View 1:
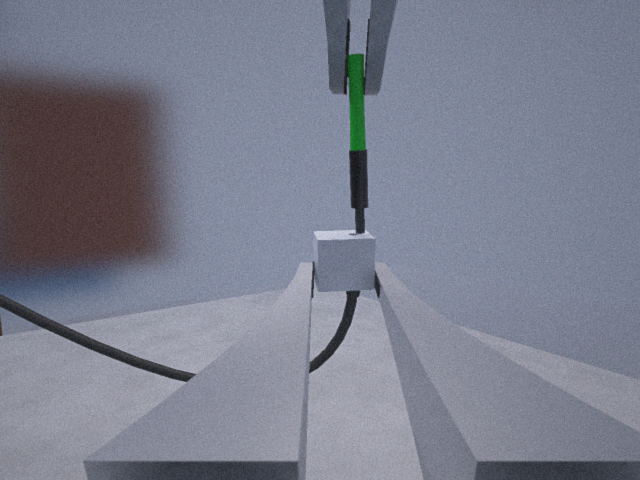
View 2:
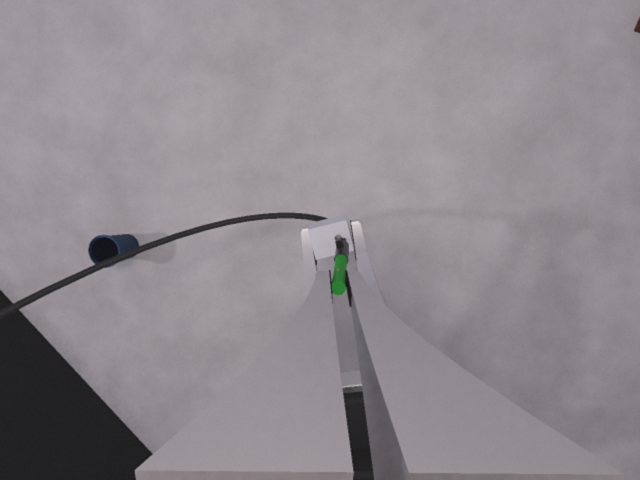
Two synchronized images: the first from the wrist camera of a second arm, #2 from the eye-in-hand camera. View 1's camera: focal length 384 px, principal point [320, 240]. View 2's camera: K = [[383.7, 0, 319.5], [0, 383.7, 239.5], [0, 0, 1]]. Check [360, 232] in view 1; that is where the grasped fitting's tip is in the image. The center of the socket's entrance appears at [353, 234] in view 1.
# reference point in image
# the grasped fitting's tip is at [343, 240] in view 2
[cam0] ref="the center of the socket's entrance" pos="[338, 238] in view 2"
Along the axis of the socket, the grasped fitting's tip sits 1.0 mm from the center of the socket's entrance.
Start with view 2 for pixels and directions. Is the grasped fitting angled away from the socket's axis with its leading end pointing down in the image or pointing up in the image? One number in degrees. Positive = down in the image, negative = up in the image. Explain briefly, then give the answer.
Leading end at [343, 240]
50 mm back along its center line: [339, 271]
If it were straight, that would be at [343, 265]
The difference has a component of 6.7 px down in the image
At about 2.07 px/mm, that's 6.7 / 2.07 = 3.2 mm
Its tail end leans asin(3.2 / 50) = 4° that way, so its leading end points up in the image
Answer: -4
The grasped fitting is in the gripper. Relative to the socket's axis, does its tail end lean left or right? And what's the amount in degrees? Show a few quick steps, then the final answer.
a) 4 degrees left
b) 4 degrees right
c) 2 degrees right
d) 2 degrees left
Leading end at [343, 240]
50 mm back along its center line: [339, 271]
If it were straight, that would be at [343, 265]
The difference has a component of 3.6 px left
At about 2.17 px/mm, that's 3.6 / 2.17 = 1.7 mm
Its tail end leans asin(1.7 / 50) = 2° that way, so its leading end points right
Answer: d
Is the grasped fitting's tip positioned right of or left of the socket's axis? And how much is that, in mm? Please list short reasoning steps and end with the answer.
Leading end at [343, 240], socket at [338, 238]
Gap along the axis ≈ 1.0 mm
Pushed straight in, it lands at [343, 240]
Its miss has a component of 5.0 px right
Scale that way ≈ 1.7 px/mm
Offset = 5.0 / 1.7 = 2.9 mm
Answer: 2.9 mm right
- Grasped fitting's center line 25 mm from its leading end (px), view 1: [358, 173]
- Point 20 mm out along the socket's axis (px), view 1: [353, 187]
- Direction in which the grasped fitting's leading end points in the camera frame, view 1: [0.05, 0.96, 0.27]
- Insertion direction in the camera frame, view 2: [0.06, -0.22, 0.97]
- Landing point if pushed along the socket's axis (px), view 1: [360, 235]
